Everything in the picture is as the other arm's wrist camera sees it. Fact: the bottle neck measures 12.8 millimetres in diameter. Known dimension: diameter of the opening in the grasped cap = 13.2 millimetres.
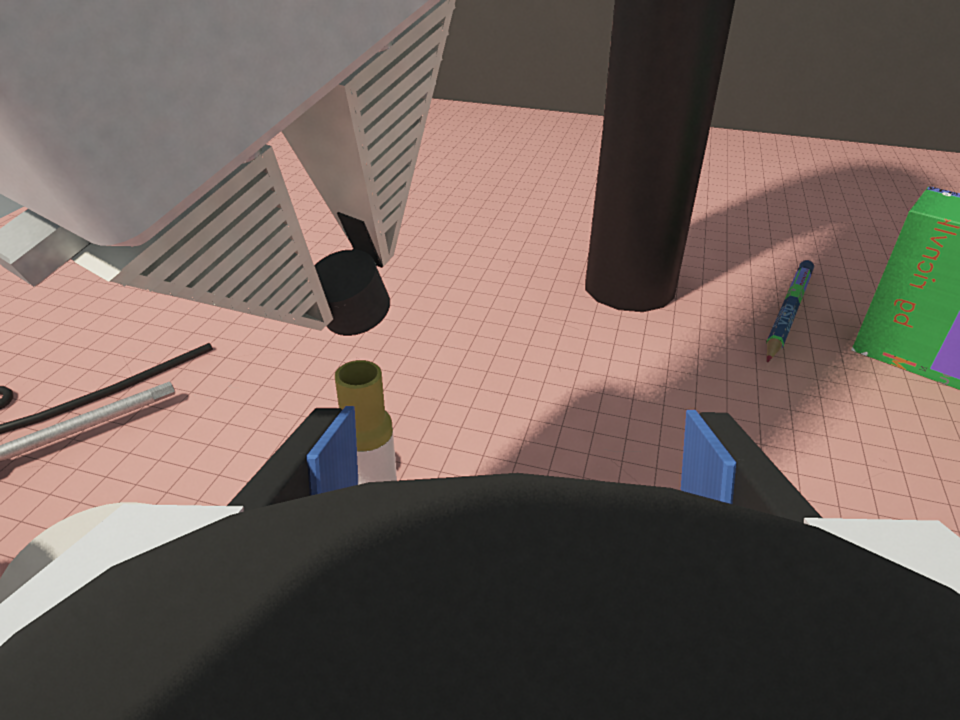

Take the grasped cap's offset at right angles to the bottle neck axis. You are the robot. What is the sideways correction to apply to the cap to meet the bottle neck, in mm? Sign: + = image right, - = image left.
-1.6 mm

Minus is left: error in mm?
1.6 mm

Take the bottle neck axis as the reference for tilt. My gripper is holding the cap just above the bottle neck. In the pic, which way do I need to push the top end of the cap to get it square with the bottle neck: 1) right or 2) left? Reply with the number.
1

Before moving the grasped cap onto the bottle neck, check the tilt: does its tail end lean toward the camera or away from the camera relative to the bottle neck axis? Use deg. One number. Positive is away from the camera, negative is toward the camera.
-13

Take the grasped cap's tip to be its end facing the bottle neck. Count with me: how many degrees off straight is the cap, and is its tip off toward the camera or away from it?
13 degrees, away from the camera.

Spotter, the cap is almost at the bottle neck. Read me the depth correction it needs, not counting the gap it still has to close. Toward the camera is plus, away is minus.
+3.7 mm

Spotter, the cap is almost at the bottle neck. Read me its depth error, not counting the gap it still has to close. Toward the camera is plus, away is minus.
-3.7 mm
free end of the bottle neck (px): (358, 373)
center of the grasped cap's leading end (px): (357, 309)
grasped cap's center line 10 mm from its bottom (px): (344, 283)
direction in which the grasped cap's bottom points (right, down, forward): [0.19, 0.61, 0.77]
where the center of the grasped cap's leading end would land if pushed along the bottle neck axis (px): (363, 364)
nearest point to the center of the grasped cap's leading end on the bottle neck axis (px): (351, 318)
